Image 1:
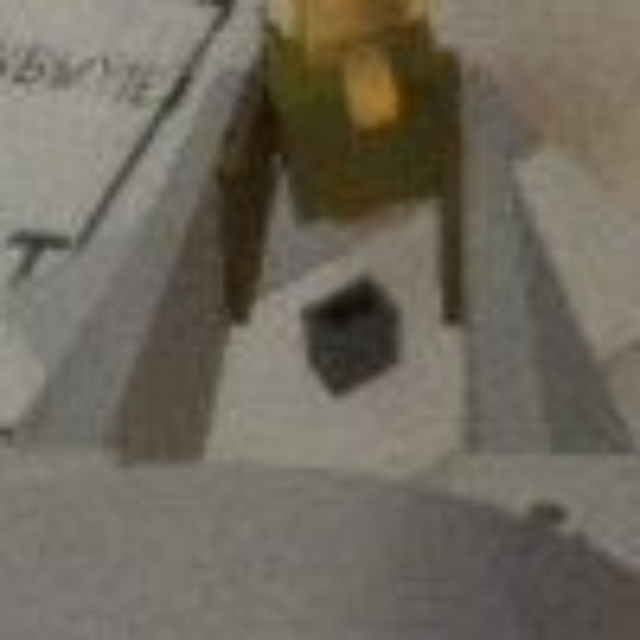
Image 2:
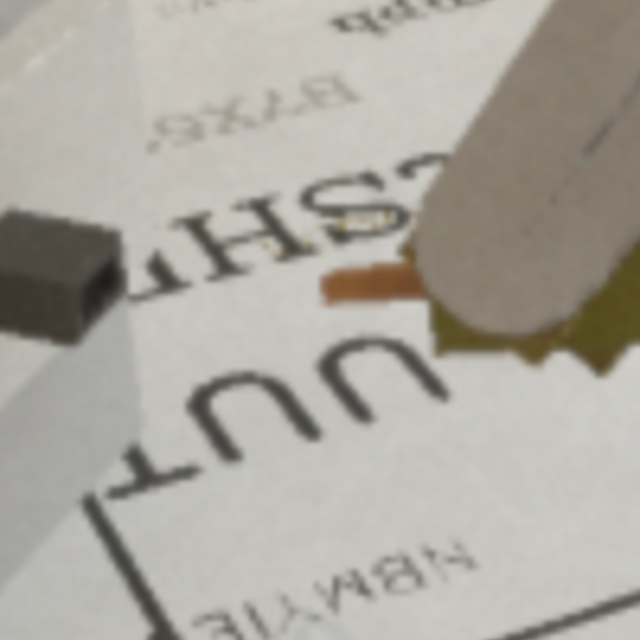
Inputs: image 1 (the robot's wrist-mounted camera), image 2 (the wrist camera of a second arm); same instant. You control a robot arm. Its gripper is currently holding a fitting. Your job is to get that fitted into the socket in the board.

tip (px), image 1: (360, 214)
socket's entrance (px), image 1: (350, 307)
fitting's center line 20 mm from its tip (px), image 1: (354, 130)
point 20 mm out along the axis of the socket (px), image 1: (343, 206)
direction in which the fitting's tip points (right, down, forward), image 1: [0.00, 0.42, 0.91]
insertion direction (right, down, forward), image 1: [0.01, 0.61, 0.79]
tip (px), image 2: (333, 285)
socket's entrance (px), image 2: (100, 288)
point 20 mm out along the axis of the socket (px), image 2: (294, 327)
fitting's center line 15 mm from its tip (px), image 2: (492, 275)
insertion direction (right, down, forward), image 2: [-0.92, -0.17, 0.35]
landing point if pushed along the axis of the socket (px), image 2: (97, 240)
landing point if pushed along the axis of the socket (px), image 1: (367, 335)
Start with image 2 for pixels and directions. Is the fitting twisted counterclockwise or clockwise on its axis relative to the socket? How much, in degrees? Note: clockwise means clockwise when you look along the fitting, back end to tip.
Can't tell exactly from this view: somewhere between 50° clockwise and 17° clockwise. I'd look again from closer, or from another side.
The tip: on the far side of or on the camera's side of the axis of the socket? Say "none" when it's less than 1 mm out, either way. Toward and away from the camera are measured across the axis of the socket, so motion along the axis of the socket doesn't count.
camera's side
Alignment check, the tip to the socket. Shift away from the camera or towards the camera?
away
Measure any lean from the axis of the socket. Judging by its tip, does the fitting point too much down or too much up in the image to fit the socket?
down
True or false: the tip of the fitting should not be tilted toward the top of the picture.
False
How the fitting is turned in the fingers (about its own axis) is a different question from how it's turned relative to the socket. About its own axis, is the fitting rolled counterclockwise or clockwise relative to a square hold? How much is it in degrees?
Can't tell exactly from this view: probably between 2° clockwise and 30° counterclockwise. I'd look again from closer, or from another side.
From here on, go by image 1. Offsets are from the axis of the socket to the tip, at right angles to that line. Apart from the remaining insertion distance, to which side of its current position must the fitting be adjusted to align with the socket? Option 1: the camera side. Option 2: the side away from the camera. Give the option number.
2
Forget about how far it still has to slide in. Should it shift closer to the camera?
No
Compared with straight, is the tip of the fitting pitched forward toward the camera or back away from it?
The tip is pitched back away from the camera.
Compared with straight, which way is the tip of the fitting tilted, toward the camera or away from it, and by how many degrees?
Away from the camera, 13°
